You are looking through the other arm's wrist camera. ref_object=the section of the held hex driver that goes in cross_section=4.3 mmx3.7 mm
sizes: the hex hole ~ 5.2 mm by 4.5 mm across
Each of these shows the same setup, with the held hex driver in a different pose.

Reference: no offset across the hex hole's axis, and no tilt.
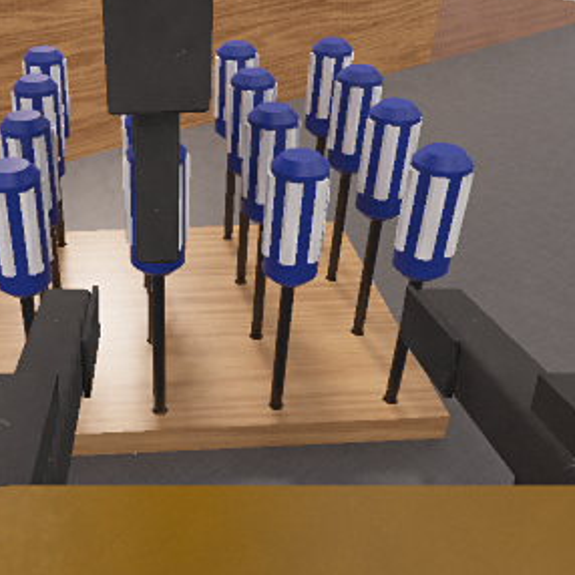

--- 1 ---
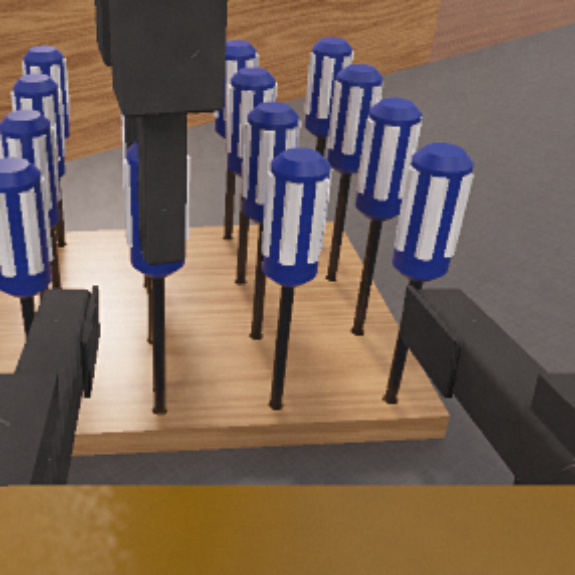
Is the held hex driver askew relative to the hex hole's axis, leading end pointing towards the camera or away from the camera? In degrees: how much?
0°

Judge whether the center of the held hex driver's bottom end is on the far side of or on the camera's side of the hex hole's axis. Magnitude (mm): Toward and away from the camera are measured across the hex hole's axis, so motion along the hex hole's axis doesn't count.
0.0 mm

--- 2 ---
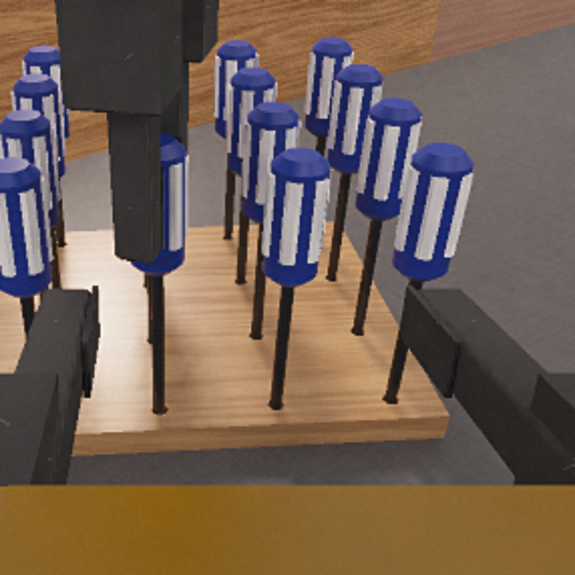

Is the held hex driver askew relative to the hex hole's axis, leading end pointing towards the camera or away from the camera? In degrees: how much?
towards, 1°

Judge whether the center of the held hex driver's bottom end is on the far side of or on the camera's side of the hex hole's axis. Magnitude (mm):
far side, 0.1 mm
